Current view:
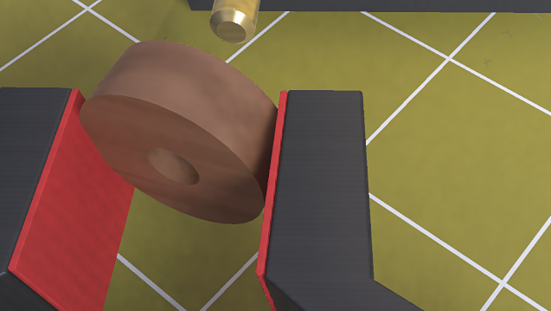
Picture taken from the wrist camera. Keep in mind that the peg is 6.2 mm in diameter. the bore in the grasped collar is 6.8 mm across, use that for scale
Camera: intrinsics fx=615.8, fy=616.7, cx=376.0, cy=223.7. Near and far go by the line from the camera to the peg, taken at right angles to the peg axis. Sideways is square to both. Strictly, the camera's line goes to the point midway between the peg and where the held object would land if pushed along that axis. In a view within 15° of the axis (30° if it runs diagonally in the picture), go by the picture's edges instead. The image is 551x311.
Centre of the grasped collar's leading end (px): [207, 112]
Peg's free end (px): [231, 32]
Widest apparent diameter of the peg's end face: 30 px
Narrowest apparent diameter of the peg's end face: 21 px
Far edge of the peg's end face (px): [229, 42]
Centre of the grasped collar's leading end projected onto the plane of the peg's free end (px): [224, 29]

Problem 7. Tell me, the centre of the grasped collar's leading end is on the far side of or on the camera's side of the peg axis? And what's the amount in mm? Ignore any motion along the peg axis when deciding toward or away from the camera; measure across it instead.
0.3 mm to the camera's side

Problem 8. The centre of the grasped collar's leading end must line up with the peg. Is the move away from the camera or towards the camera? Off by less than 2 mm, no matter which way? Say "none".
none

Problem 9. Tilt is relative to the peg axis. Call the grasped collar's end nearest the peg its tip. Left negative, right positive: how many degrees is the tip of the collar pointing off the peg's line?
17°

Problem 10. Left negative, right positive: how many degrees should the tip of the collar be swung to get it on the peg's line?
-17°

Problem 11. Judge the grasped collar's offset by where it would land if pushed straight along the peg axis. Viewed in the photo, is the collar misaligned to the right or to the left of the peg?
Left

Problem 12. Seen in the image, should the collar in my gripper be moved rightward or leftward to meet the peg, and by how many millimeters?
Rightward, 0.9 mm
